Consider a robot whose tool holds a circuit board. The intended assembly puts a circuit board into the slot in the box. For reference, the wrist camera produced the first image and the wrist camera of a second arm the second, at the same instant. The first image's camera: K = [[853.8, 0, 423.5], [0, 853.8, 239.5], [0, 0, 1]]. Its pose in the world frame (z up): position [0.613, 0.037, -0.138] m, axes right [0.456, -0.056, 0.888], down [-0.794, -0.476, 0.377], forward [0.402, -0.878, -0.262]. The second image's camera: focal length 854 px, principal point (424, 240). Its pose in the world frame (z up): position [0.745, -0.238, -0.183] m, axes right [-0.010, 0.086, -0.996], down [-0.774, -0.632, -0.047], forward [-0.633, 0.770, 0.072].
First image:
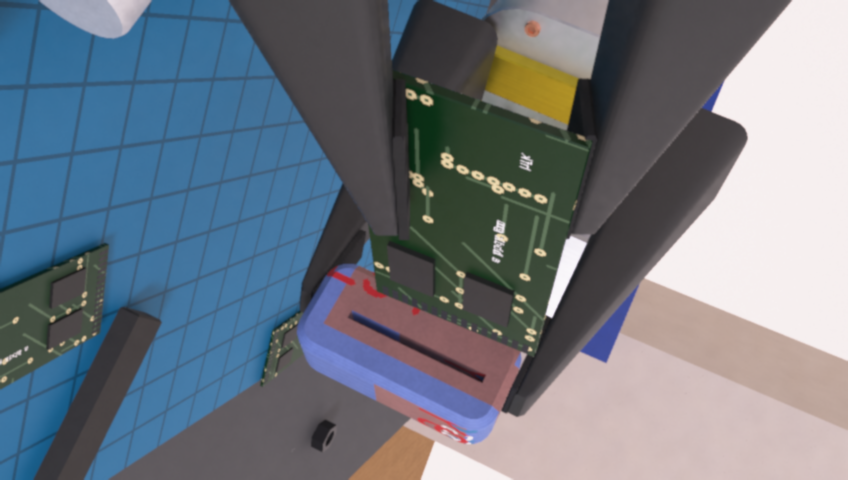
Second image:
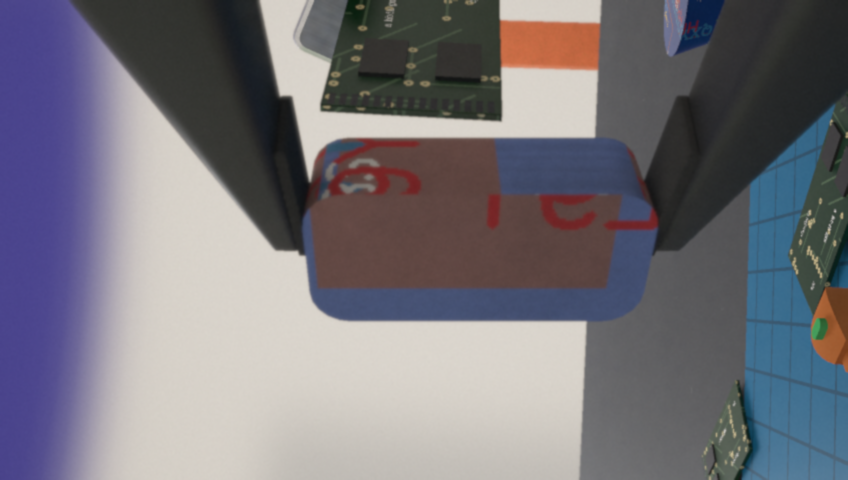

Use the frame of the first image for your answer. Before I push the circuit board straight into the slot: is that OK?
No. Swing the circuit board's rear end 5 degrees towards the camera, pivoting on its leading end. Shift the circuit board 7.5 mm left and 2.4 mm away from the camera. Then guide it straight in.
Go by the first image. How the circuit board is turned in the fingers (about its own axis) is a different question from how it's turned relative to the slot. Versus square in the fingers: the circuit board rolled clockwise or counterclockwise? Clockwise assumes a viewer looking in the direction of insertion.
Clockwise
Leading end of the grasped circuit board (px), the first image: (455, 320)
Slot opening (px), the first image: (415, 345)
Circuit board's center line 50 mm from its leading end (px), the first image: (463, 167)
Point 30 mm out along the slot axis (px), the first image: (416, 294)
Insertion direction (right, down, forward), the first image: [-0.01, 0.42, 0.91]
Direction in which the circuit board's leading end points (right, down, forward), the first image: [0.01, 0.50, 0.87]
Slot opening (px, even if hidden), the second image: (460, 196)
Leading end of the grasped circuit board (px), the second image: (410, 113)
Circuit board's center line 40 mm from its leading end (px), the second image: (423, 7)
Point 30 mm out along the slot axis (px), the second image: (454, 100)
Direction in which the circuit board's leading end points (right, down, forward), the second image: [-0.05, 0.66, -0.74]
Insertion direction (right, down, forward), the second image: [0.00, 0.62, -0.79]
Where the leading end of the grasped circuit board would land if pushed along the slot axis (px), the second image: (408, 193)
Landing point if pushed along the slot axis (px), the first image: (450, 359)
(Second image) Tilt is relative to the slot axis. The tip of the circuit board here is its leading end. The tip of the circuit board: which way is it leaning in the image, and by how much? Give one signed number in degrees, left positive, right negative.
3°
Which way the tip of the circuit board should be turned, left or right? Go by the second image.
It should be turned to the right.
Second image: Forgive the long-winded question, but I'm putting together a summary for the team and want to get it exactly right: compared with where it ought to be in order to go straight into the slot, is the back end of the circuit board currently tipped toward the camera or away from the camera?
Toward
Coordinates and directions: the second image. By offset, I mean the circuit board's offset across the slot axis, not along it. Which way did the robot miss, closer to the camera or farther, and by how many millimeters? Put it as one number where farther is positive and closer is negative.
-0.9 mm
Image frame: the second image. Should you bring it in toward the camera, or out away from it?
Out away from it
